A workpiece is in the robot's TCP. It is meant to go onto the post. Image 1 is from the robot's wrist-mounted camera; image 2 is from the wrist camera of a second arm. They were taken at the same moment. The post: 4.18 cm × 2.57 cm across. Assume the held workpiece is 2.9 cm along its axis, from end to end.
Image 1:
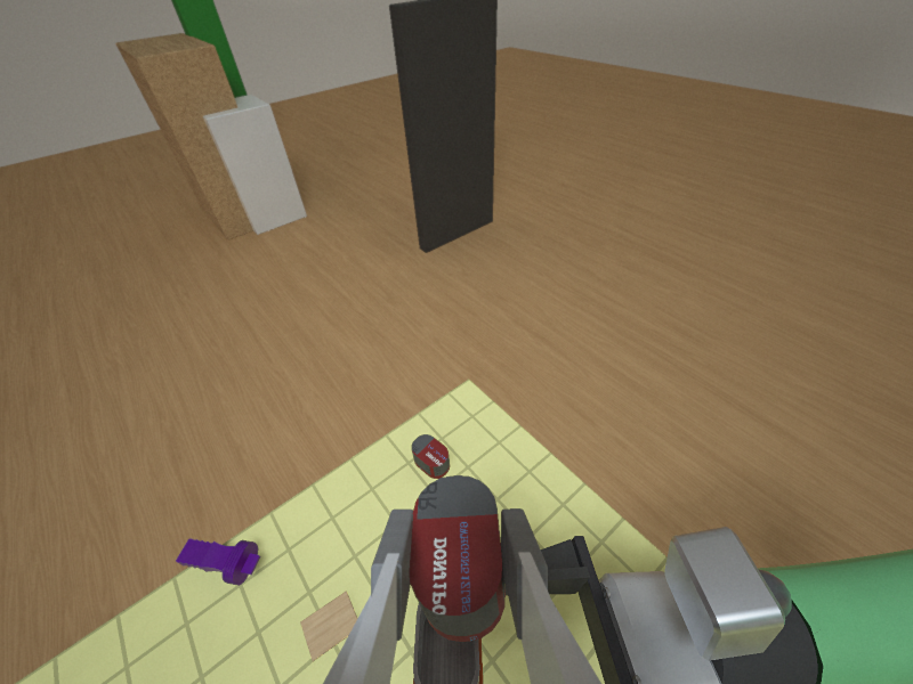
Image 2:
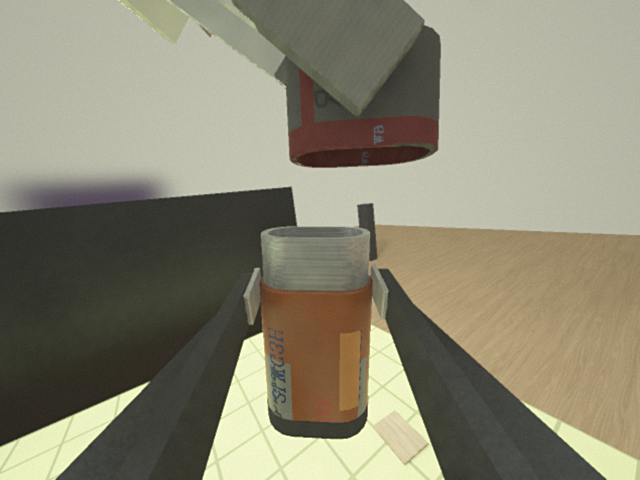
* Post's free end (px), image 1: (446, 639)
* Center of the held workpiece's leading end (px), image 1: (463, 569)
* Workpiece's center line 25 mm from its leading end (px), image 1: (456, 542)
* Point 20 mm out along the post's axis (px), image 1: (444, 622)
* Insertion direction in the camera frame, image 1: [0.02, 0.78, 0.63]
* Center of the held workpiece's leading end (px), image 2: (360, 158)
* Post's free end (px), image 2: (315, 231)
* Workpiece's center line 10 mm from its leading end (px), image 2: (359, 127)
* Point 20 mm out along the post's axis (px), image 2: (314, 178)
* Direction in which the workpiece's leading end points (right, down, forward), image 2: [0.04, 0.99, 0.12]
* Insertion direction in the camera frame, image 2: [0.01, 0.98, 0.21]
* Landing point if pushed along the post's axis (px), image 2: (358, 235)
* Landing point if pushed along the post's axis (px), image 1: (464, 595)

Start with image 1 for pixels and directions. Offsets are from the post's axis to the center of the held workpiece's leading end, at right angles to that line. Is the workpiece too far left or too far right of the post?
right

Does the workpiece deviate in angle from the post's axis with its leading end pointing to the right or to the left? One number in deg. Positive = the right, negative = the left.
+5

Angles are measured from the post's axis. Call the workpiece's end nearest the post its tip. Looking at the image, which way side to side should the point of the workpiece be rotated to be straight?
Left

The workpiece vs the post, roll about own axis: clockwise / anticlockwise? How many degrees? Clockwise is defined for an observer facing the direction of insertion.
0 deg

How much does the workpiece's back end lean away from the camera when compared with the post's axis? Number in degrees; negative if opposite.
-1

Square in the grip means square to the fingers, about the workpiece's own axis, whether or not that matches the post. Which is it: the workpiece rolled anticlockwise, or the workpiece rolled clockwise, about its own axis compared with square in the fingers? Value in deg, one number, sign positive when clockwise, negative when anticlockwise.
0

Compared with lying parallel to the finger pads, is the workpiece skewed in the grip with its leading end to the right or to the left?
Right

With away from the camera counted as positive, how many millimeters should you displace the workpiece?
-15.3 mm

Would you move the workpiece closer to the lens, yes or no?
Yes

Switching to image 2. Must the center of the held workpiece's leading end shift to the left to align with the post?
Yes

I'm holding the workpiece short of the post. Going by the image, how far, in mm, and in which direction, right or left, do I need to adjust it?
16.0 mm, left
